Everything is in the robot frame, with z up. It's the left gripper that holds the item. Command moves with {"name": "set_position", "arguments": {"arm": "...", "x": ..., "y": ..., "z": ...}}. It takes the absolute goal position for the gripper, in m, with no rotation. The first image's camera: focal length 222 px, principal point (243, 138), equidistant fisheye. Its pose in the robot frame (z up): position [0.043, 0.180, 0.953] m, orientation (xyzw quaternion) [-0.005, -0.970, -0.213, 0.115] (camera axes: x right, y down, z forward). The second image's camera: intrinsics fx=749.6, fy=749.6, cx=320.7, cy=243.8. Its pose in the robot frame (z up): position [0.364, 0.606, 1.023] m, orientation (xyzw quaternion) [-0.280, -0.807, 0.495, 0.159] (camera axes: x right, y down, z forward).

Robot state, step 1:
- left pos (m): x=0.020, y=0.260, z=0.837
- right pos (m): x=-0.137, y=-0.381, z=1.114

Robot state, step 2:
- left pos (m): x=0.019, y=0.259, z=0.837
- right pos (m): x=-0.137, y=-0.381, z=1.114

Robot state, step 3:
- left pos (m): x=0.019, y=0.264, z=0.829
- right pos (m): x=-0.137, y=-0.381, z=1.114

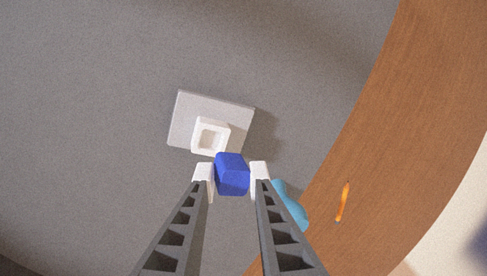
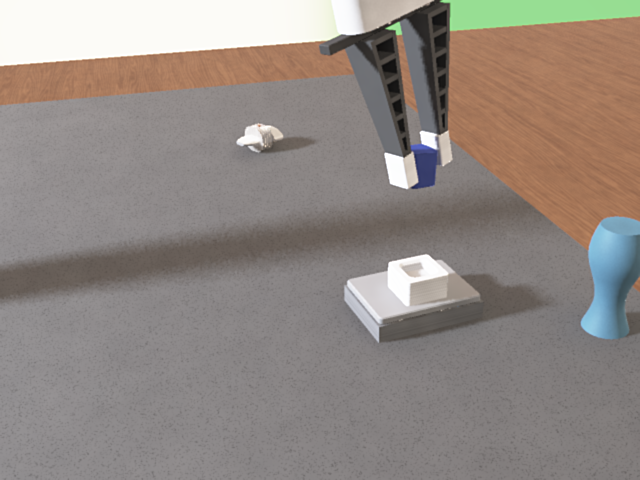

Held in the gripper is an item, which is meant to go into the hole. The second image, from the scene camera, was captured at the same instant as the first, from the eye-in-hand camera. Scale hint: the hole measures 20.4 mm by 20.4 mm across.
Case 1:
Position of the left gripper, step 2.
x=0.019, y=0.259, z=0.837
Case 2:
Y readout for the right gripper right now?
-0.381
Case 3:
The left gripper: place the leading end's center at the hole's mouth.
{"name": "set_position", "arguments": {"arm": "left", "x": 0.025, "y": 0.274, "z": 0.768}}
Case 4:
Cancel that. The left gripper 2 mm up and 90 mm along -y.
{"name": "set_position", "arguments": {"arm": "left", "x": 0.019, "y": 0.174, "z": 0.831}}
